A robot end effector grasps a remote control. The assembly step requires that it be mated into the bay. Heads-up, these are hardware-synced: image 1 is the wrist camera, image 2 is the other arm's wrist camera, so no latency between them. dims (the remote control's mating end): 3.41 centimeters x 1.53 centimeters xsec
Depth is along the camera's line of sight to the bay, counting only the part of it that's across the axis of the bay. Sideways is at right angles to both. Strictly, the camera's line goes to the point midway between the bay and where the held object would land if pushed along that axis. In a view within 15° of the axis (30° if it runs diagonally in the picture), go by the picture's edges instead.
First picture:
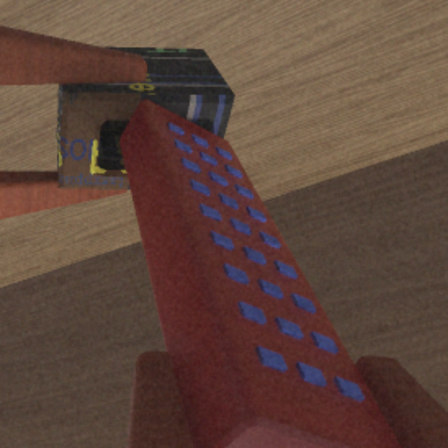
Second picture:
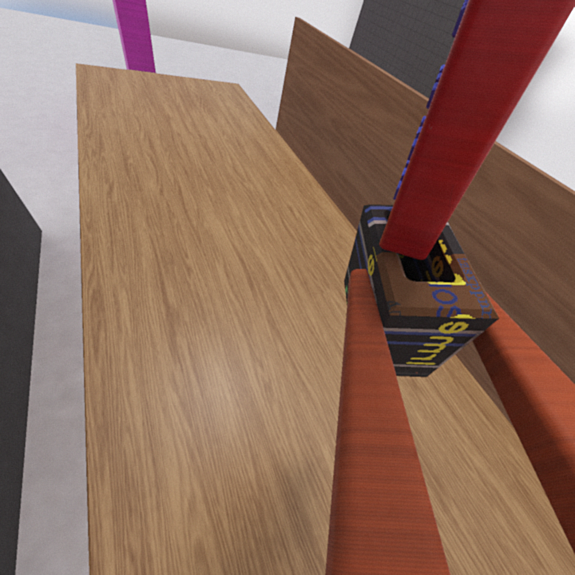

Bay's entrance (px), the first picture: (151, 148)
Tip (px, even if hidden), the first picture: (174, 142)
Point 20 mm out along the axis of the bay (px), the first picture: (160, 176)
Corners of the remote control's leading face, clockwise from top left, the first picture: (143, 100), (228, 144), (202, 181), (120, 141)
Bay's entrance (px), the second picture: (419, 241)
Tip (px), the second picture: (408, 225)
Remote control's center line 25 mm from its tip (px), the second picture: (440, 156)
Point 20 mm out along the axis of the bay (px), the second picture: (446, 189)
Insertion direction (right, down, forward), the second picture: [0.01, 0.61, 0.79]
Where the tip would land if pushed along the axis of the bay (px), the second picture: (407, 228)
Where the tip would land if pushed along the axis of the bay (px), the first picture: (173, 141)
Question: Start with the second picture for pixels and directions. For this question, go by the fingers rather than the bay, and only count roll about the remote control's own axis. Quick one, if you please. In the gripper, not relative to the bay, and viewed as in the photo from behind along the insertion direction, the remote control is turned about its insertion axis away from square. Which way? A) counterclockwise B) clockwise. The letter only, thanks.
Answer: B
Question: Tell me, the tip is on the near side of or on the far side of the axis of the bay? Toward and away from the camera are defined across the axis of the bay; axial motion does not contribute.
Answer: Far side
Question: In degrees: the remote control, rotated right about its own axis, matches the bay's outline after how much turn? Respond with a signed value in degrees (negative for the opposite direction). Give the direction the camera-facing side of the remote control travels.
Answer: 23
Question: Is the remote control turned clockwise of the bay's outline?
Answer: Yes.
